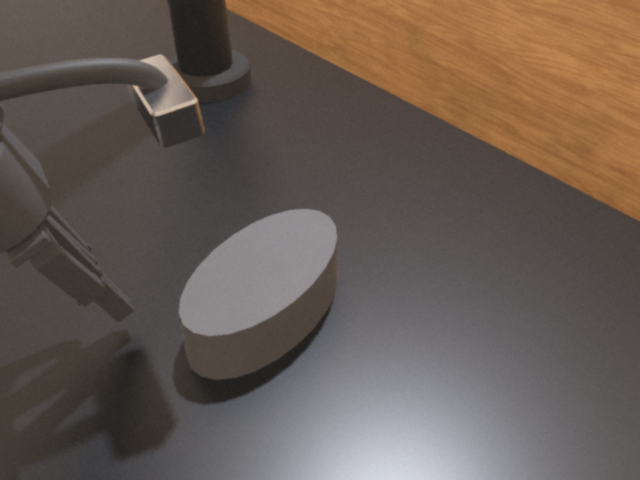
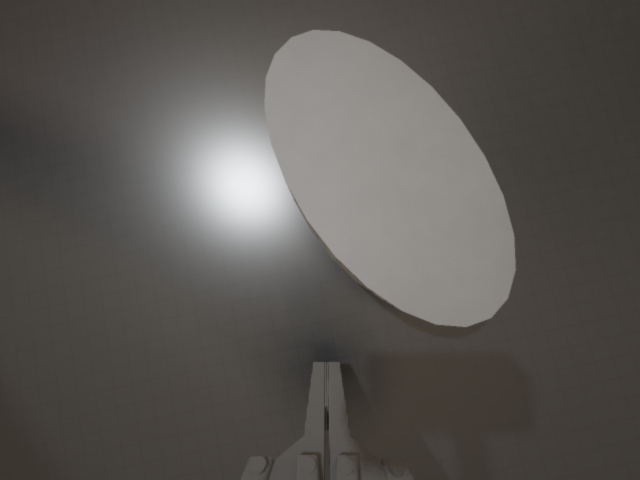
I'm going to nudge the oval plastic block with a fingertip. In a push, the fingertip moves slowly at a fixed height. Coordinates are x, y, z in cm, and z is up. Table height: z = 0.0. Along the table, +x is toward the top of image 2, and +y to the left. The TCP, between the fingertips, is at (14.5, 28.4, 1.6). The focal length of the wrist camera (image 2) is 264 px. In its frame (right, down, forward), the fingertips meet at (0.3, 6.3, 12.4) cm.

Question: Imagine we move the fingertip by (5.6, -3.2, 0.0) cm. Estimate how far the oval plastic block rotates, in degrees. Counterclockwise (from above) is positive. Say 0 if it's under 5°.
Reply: 13

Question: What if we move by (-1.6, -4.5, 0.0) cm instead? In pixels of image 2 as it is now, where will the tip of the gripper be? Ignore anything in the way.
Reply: (424, 411)
